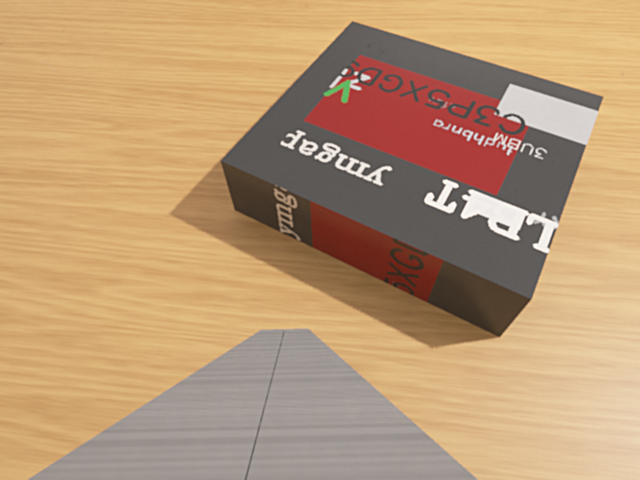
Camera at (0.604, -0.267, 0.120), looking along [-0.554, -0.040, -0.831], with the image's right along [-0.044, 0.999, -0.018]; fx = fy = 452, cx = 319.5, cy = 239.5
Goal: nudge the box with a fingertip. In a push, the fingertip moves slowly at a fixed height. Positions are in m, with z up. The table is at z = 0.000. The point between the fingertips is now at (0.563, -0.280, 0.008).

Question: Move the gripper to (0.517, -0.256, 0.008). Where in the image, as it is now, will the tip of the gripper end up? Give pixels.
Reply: (375, 207)

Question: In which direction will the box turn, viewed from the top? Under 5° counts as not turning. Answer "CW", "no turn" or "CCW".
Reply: no turn

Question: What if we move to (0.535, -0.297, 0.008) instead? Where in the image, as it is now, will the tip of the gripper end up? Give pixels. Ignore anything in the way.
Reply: (234, 252)
